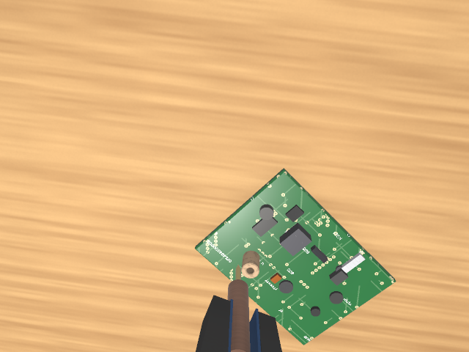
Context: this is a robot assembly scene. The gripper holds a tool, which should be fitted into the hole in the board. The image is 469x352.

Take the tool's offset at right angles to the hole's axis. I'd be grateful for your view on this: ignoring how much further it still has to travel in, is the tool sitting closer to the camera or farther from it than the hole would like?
closer

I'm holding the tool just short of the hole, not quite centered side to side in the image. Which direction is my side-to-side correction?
Rightward.

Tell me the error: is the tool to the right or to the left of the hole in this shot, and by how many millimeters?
To the left, 5 millimeters

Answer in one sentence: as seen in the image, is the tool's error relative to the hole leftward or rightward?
Its error is leftward.

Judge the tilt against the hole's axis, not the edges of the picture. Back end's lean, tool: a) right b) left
a
